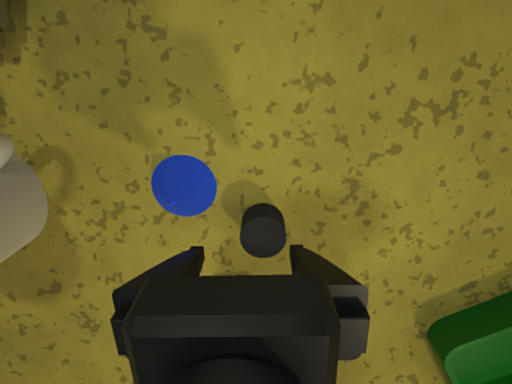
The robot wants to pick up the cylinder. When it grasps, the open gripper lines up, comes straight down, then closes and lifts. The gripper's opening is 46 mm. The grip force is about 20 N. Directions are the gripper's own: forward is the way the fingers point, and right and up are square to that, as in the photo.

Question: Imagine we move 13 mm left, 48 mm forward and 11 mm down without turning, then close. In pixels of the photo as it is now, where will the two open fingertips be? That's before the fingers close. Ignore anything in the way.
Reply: (199, 230) and (265, 229)

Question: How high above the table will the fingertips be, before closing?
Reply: 13 mm

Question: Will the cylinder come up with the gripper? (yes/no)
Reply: no

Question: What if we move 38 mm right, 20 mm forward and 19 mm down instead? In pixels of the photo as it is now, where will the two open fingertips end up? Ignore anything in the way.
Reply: (274, 260) and (348, 259)

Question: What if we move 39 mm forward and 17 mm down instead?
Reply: (216, 243) and (284, 242)

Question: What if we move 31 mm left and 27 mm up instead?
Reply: (139, 207) and (228, 205)

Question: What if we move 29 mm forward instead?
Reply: (211, 227) and (284, 226)

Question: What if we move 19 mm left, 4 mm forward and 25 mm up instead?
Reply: (165, 208) and (252, 206)

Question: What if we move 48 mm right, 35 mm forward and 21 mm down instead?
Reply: (288, 250) and (357, 249)

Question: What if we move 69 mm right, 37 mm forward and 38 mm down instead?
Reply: (317, 270) and (384, 269)
